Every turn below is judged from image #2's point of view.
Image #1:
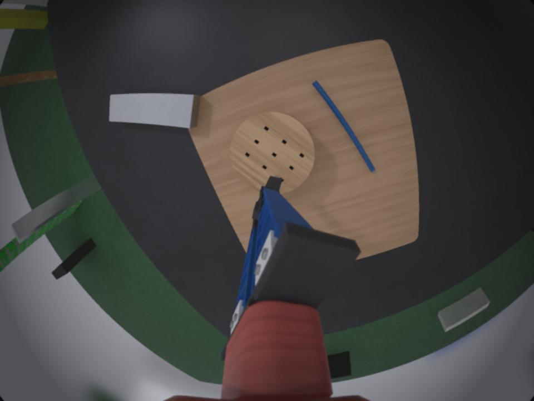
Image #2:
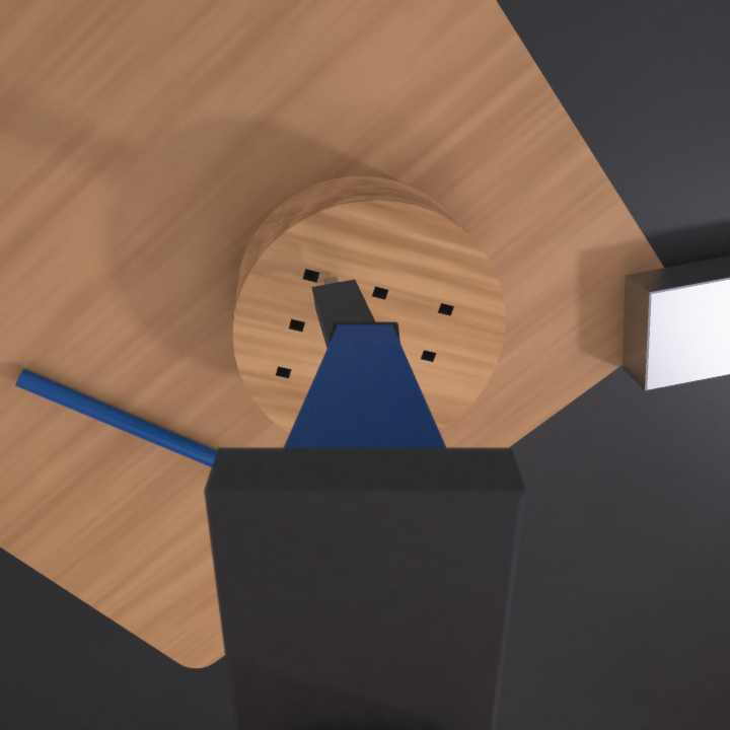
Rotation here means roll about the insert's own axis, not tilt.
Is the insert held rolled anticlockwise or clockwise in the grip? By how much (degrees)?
Anticlockwise, 7°
